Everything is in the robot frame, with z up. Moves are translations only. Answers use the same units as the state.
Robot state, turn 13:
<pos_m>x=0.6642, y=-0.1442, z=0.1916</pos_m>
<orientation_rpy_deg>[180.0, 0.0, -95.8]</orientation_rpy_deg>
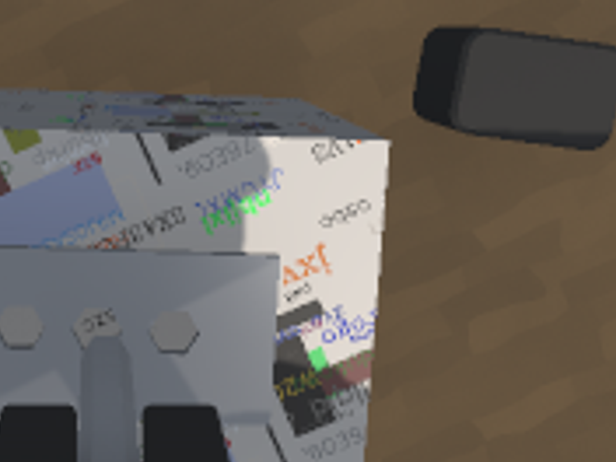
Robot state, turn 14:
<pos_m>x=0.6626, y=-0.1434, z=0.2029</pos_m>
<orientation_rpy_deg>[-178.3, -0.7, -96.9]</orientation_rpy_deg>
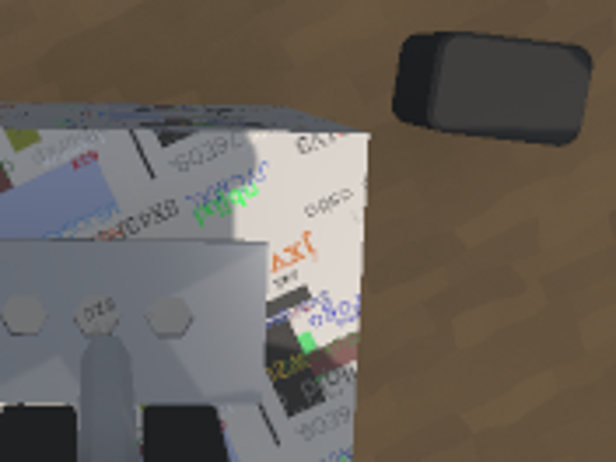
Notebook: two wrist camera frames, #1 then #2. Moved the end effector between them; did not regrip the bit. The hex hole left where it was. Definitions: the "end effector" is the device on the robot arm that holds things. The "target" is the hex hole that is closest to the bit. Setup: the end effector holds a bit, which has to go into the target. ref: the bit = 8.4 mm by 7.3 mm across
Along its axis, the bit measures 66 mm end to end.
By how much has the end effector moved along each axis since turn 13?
x=-0.0016, y=0.0008, z=0.0113
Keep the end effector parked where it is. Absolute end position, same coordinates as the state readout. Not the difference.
x=0.6626, y=-0.1434, z=0.2029
